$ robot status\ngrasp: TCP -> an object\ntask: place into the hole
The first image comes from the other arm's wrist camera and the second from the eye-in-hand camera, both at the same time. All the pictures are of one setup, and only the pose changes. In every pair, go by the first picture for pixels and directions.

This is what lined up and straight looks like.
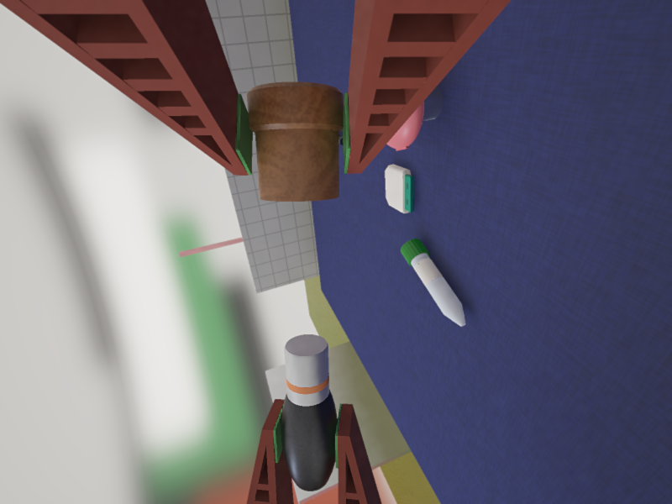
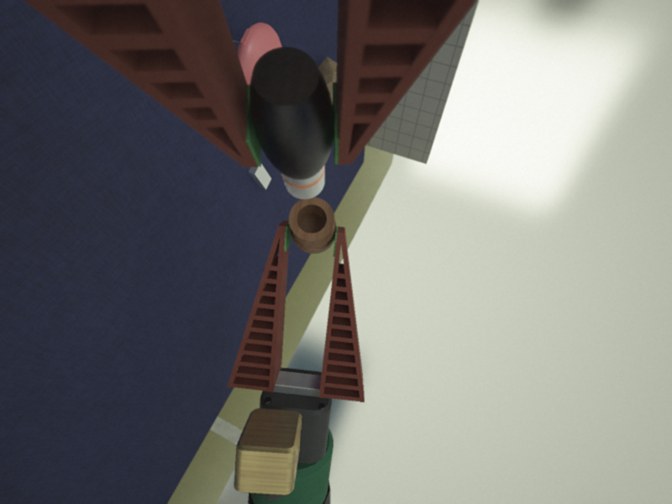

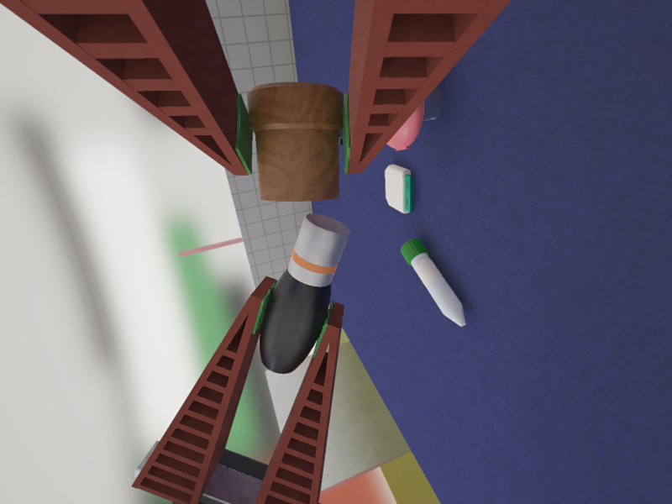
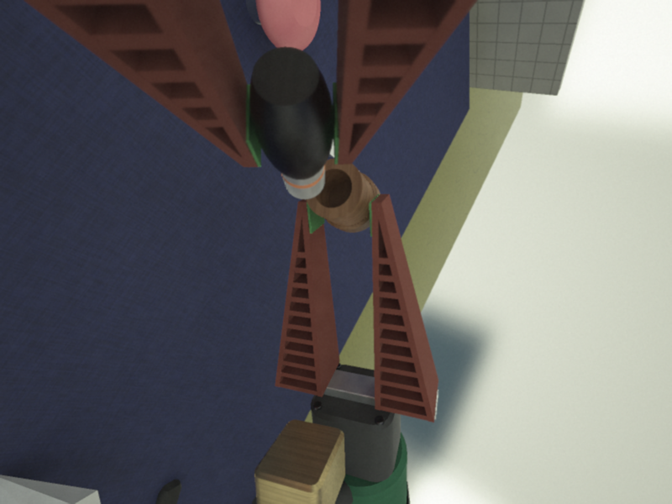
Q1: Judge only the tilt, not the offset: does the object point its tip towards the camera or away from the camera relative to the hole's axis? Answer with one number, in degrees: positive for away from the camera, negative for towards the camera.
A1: -8
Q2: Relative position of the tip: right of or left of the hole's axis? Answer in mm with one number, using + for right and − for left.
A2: 8.5
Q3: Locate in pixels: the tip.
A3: [328, 223]

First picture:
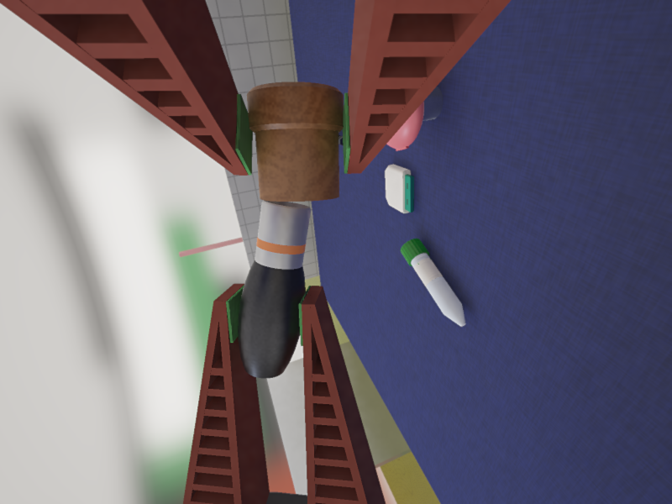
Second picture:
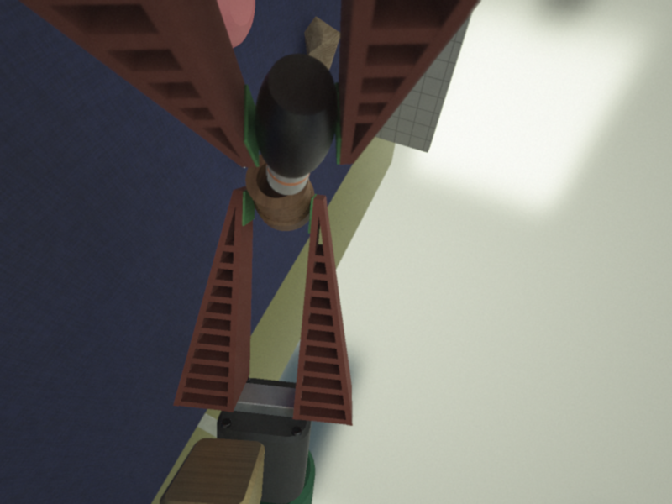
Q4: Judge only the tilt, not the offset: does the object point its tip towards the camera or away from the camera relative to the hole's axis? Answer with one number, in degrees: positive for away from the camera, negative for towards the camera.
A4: 1
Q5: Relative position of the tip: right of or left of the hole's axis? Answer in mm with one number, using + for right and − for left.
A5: -4.2
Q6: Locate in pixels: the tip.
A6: [287, 203]

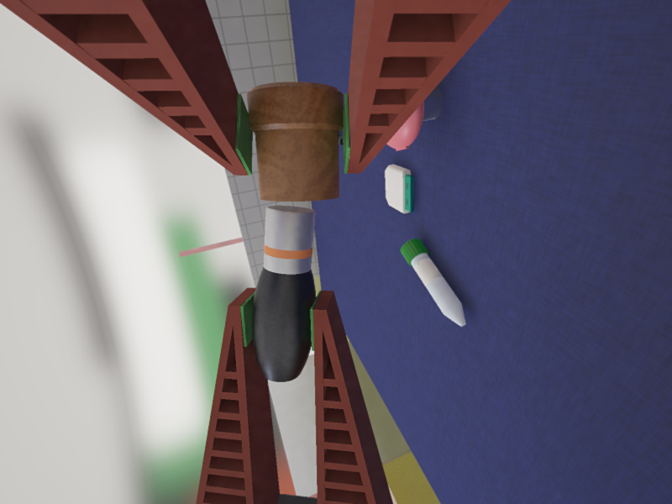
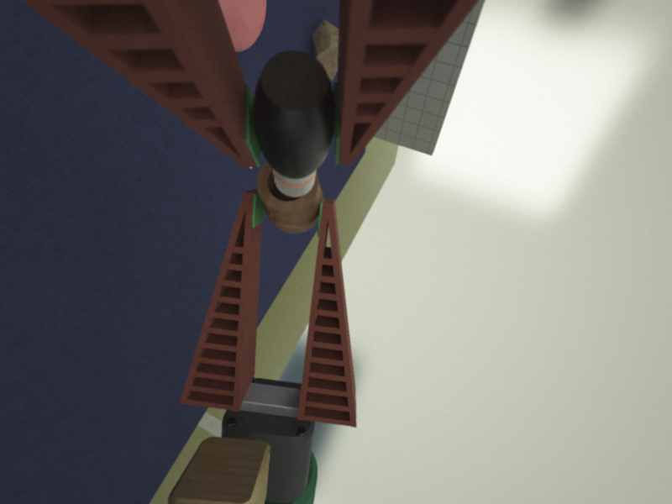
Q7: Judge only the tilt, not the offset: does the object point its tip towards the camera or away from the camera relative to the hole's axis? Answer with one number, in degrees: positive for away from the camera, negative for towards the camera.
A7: 1
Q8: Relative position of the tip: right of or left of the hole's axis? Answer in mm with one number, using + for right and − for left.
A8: -3.0
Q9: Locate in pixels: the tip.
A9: [291, 208]

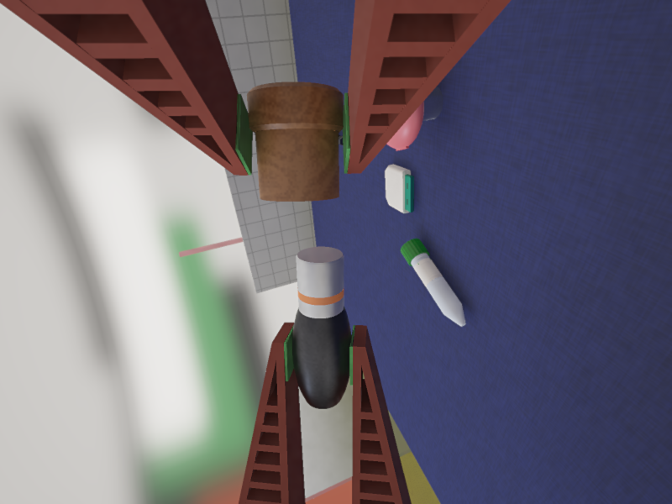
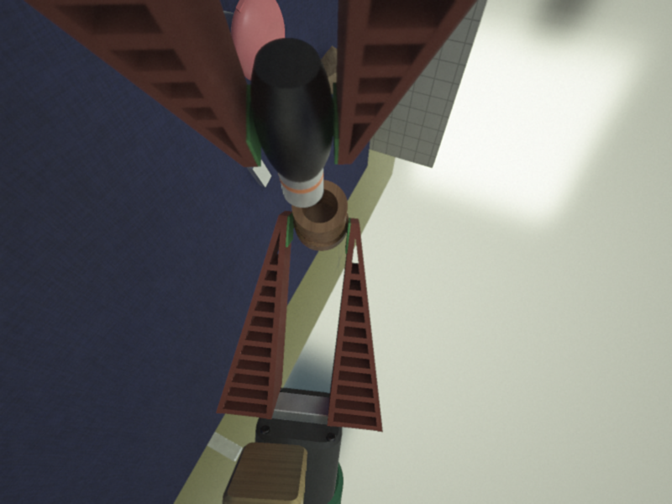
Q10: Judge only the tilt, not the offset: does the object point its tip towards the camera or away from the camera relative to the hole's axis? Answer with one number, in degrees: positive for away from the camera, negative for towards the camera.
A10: -6
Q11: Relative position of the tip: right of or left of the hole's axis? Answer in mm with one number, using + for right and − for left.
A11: 5.6
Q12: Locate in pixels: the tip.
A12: [319, 254]
